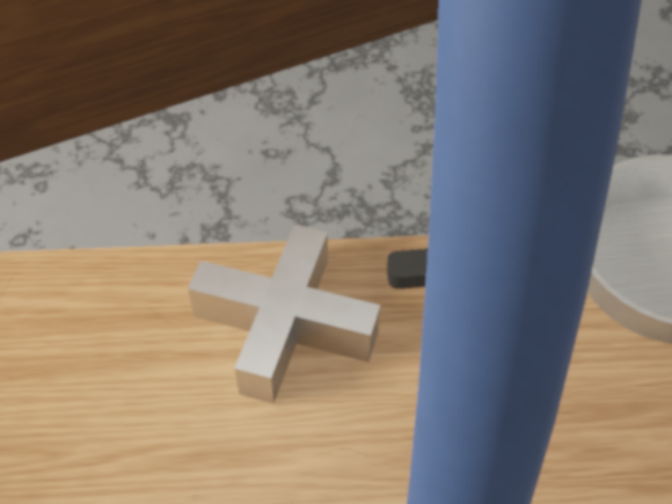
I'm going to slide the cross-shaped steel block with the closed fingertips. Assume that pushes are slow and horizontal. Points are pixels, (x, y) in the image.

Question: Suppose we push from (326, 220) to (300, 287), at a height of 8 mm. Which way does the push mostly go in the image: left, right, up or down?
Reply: down

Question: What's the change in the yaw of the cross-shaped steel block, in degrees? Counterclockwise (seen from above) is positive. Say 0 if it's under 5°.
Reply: 0
